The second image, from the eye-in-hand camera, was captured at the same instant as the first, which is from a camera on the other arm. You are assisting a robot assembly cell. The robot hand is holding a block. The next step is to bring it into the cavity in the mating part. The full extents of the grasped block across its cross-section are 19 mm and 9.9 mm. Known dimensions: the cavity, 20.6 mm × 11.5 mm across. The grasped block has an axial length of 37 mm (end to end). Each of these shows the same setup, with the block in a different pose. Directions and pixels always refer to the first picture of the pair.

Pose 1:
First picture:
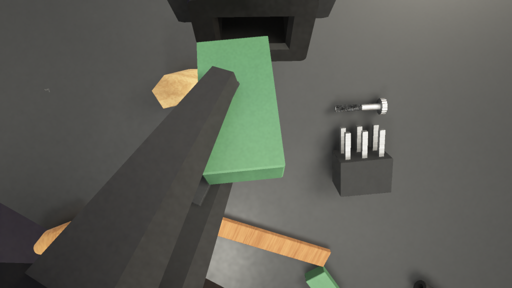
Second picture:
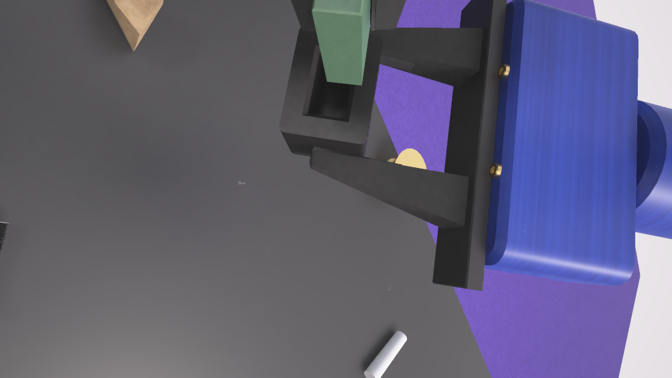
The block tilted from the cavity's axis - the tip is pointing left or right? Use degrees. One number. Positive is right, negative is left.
-4
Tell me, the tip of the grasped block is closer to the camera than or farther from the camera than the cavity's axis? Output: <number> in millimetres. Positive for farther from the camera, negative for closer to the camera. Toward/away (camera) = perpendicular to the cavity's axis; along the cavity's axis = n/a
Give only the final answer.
-4
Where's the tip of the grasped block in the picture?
(233, 49)
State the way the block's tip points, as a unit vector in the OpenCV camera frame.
[-0.09, -0.93, 0.36]

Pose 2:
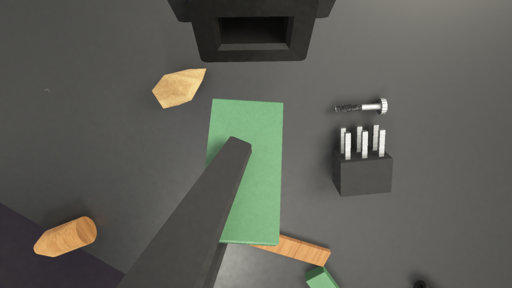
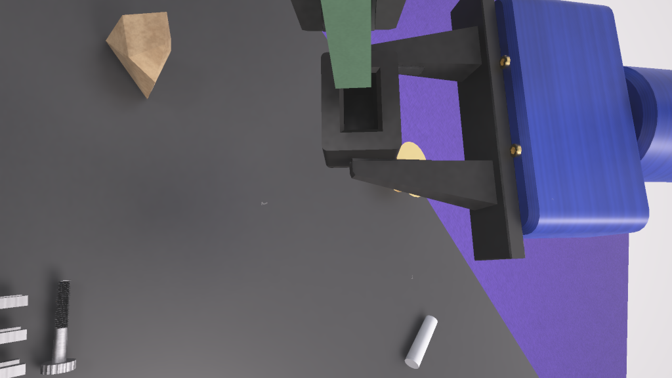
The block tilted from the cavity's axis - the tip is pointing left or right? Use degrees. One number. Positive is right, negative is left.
4
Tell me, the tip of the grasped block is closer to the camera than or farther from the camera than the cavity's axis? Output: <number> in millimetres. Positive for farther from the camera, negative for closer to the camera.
3
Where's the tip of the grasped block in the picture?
(248, 107)
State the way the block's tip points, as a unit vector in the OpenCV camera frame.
[0.06, -0.94, 0.33]

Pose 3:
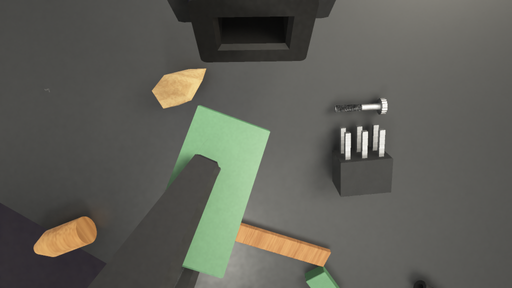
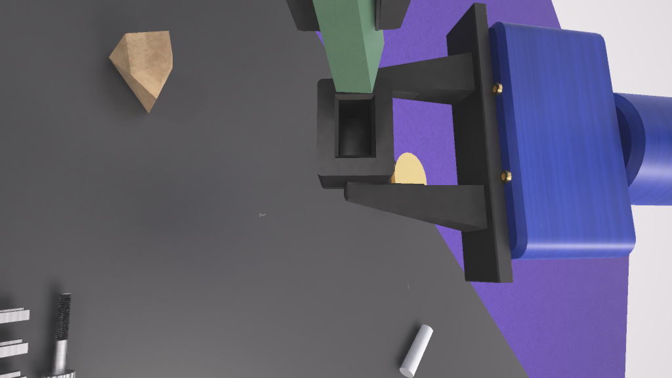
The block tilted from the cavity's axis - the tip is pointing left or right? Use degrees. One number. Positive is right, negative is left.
19
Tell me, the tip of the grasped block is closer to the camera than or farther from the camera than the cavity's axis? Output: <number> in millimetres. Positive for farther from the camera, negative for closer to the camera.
-1
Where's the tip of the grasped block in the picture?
(233, 122)
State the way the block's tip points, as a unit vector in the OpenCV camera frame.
[0.31, -0.93, 0.22]

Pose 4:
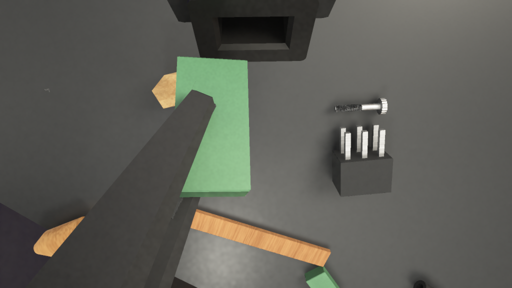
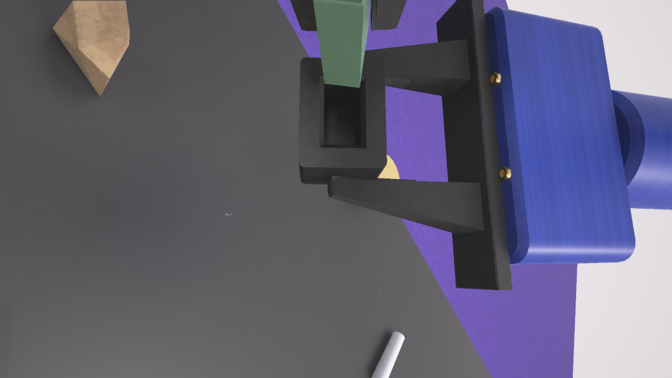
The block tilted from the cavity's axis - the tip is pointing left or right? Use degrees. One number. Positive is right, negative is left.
-1
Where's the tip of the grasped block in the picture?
(212, 66)
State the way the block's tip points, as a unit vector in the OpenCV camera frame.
[-0.03, -0.96, 0.29]

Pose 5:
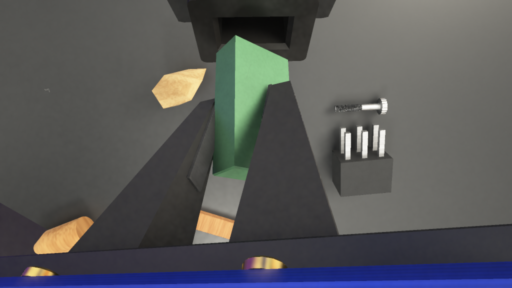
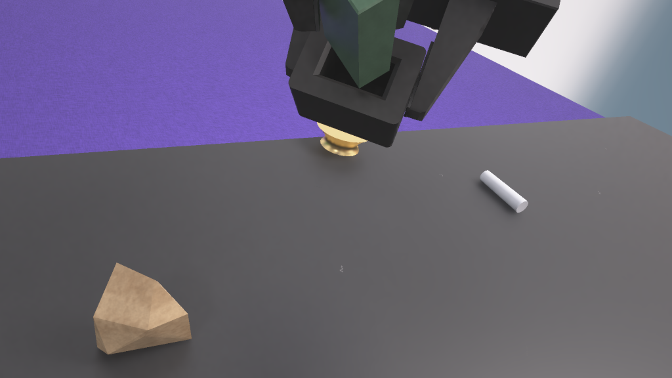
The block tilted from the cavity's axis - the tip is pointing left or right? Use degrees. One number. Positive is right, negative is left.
0
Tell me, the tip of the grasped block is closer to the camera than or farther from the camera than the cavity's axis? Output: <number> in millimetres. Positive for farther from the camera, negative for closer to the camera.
0
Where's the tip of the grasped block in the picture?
(252, 55)
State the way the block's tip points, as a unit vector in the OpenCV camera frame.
[-0.01, -0.94, 0.33]

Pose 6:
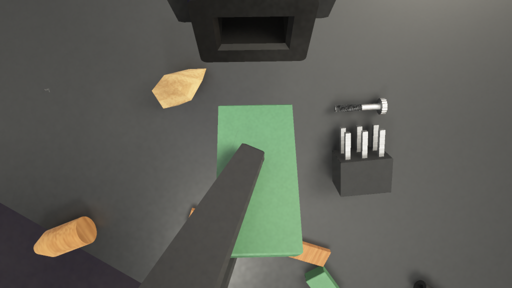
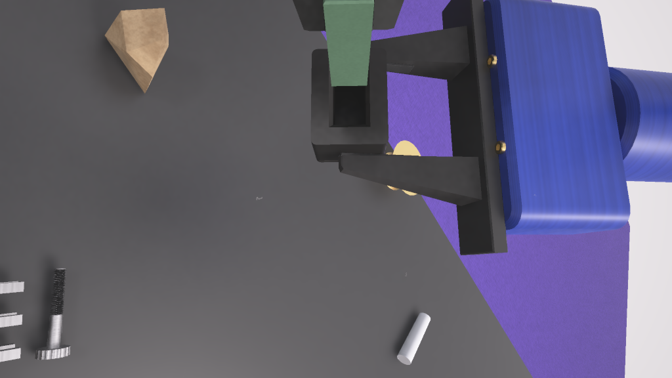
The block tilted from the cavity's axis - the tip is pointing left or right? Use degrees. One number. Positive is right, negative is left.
0
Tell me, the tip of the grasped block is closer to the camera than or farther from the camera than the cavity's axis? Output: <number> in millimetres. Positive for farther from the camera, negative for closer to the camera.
0
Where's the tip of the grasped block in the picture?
(255, 113)
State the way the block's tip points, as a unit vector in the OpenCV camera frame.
[-0.02, -0.93, 0.38]
